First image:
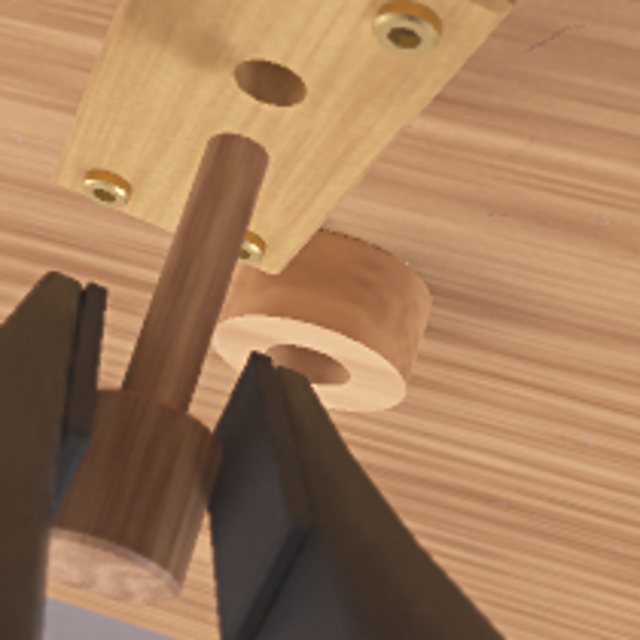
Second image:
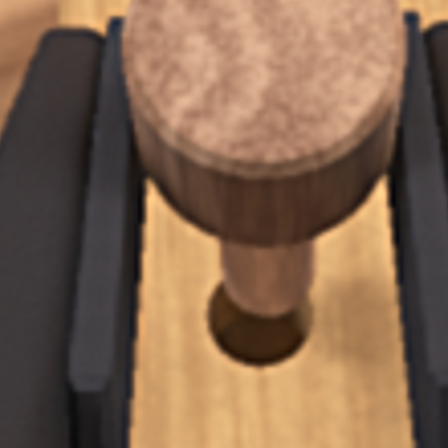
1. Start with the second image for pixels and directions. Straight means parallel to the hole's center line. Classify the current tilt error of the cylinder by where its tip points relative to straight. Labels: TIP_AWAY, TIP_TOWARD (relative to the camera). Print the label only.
TIP_AWAY
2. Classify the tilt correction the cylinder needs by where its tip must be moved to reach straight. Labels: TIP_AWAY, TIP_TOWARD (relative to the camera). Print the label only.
TIP_TOWARD
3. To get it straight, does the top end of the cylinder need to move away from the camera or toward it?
Away
